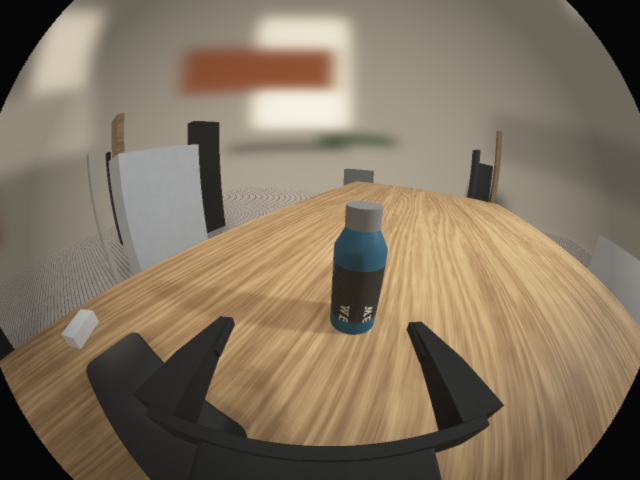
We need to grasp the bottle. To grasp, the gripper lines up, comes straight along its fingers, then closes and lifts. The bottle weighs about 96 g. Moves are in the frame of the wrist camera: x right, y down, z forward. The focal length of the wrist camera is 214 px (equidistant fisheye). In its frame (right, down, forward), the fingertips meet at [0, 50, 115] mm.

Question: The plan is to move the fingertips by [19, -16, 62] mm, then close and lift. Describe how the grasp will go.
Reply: It's held firmly, and lifts cleanly.
